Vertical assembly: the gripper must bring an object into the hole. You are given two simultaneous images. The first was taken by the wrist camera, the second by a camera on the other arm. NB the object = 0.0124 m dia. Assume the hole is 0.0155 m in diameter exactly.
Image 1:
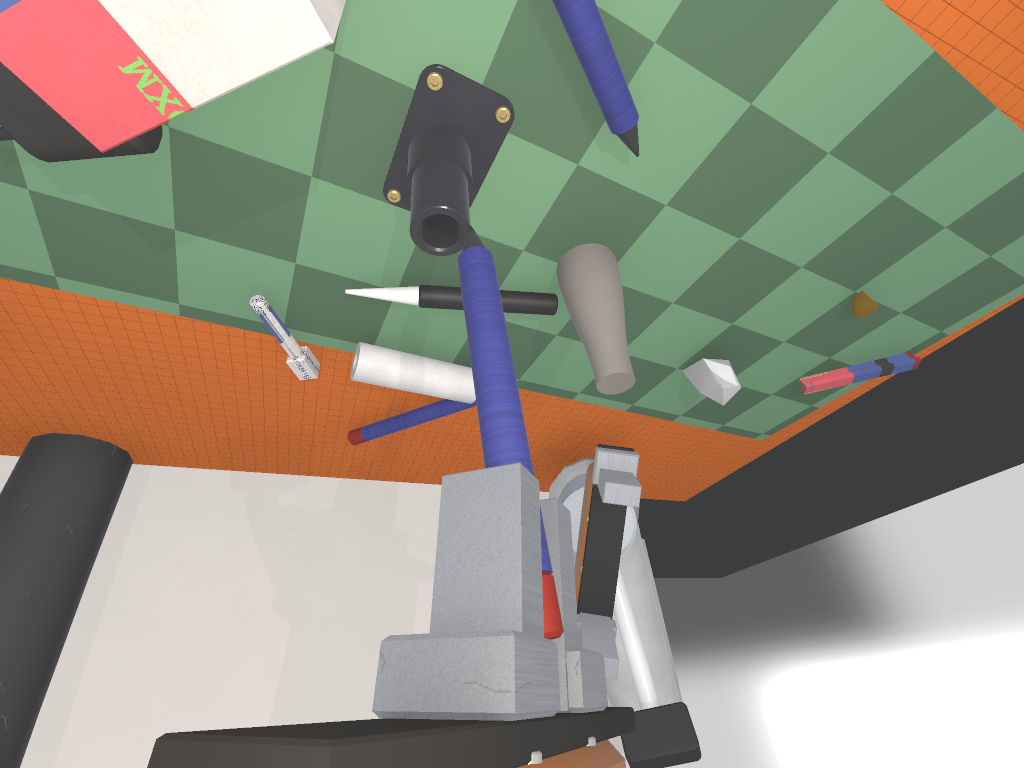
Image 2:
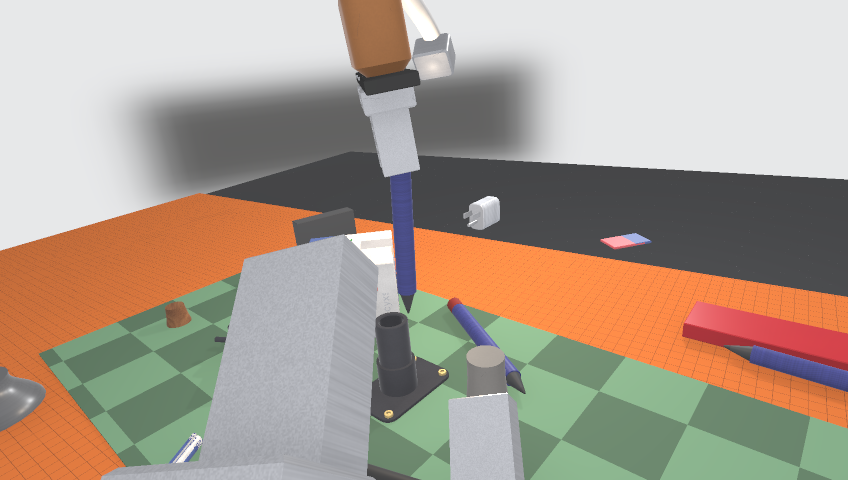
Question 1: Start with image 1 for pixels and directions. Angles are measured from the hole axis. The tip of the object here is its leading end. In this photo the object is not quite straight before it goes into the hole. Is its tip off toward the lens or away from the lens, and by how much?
Toward the lens, 3°
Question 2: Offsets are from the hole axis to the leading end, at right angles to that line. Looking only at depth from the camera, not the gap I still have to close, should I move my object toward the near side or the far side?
Toward the far side.
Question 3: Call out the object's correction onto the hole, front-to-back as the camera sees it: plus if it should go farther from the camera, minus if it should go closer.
+5.4 mm
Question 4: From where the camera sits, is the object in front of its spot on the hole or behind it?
in front
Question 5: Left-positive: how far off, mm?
-10.8 mm
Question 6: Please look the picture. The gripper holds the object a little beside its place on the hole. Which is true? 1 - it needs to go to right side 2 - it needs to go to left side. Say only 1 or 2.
2
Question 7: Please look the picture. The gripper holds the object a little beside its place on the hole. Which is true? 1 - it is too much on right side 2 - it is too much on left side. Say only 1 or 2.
1
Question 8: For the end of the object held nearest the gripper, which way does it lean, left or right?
right
